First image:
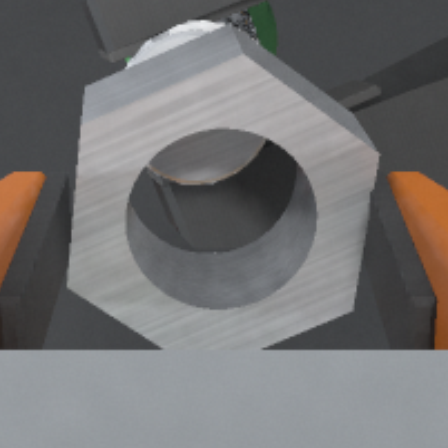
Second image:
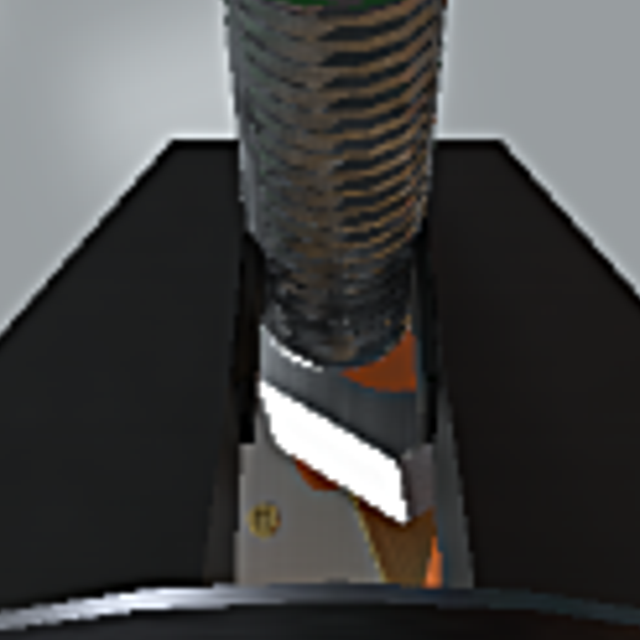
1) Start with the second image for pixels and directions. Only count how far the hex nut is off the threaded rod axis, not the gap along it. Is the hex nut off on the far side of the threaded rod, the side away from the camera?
Yes

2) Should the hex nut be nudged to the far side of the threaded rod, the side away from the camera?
No

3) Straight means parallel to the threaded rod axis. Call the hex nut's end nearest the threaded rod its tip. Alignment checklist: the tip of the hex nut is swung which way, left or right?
left

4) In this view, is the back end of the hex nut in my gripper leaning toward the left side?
No

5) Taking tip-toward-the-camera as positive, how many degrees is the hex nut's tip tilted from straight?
-2 degrees

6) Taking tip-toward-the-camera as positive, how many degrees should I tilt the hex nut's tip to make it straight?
2 degrees

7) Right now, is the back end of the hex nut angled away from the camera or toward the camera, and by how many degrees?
Toward the camera, 2 degrees

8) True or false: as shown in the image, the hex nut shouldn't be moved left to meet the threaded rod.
False
